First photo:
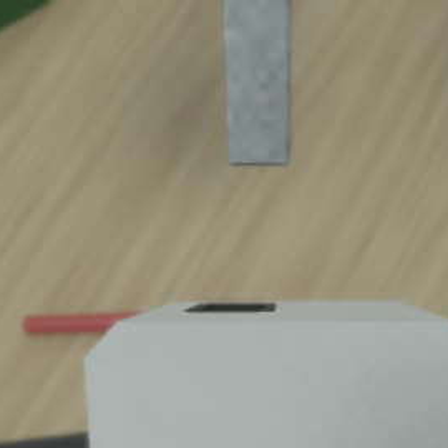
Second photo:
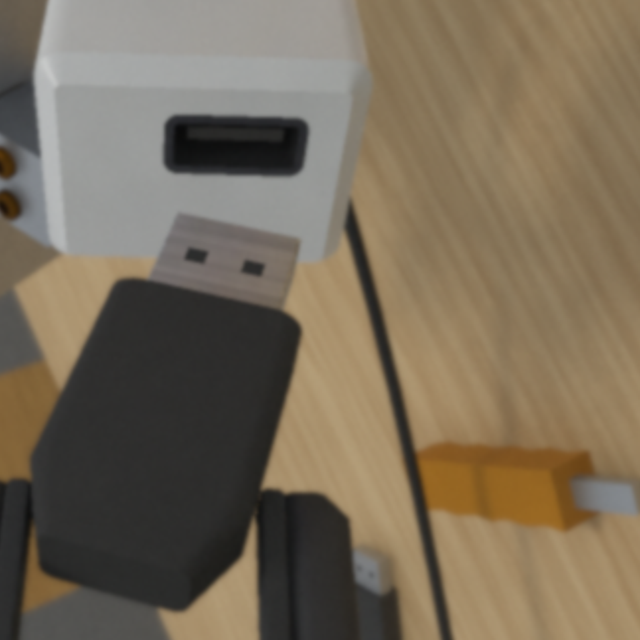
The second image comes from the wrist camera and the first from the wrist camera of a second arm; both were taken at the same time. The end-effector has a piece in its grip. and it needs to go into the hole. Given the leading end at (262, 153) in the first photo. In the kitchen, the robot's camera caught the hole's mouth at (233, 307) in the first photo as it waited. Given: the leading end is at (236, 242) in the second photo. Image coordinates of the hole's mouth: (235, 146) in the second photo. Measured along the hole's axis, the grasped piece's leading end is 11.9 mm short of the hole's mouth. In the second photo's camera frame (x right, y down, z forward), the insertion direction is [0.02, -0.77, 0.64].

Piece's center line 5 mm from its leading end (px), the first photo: (261, 83)
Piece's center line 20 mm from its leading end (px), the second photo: (180, 392)
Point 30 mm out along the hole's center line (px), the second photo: (244, 363)
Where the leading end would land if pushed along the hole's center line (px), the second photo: (233, 166)
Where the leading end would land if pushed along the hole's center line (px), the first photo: (263, 307)
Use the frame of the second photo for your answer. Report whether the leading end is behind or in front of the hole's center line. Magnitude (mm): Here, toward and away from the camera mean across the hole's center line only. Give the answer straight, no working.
2.5 mm behind
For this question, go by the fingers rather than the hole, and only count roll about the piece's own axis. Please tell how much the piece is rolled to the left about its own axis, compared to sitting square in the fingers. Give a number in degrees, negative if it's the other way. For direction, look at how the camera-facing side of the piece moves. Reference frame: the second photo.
0
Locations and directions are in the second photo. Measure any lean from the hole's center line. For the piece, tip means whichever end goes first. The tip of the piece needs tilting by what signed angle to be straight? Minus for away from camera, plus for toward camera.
+2°
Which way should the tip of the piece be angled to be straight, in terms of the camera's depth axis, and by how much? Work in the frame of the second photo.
Toward the camera, 2°
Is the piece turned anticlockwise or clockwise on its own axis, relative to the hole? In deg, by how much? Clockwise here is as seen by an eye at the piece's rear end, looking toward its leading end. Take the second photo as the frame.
1° clockwise
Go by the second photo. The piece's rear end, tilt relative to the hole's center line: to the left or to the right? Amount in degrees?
15° left
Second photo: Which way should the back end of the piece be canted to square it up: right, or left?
It should be canted right.
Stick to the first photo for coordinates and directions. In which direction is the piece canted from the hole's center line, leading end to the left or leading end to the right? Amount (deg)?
1° right
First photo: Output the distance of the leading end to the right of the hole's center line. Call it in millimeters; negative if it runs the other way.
2.5
